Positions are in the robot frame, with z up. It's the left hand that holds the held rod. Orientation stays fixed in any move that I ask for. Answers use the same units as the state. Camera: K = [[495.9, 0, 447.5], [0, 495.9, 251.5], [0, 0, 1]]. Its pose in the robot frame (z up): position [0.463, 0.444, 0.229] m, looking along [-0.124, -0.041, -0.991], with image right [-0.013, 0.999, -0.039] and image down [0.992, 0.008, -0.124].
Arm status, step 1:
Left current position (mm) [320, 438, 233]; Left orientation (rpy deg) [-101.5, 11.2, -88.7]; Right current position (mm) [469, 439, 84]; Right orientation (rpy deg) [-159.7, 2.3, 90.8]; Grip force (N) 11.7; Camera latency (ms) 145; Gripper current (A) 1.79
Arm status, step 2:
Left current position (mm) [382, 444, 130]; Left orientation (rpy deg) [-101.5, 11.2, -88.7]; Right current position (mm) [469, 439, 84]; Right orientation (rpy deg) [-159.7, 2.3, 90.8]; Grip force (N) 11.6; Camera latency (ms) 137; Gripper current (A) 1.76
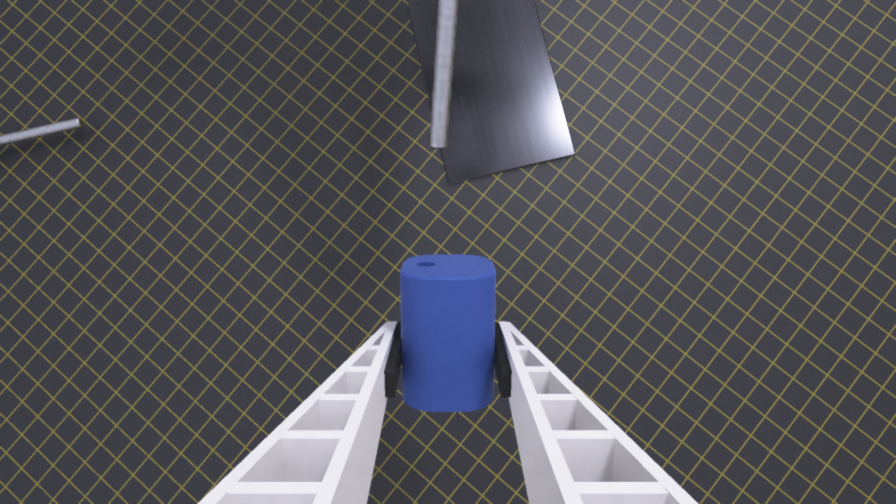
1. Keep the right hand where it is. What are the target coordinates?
[469, 439, 84]
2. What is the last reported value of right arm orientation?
[-159.7, 2.3, 90.8]
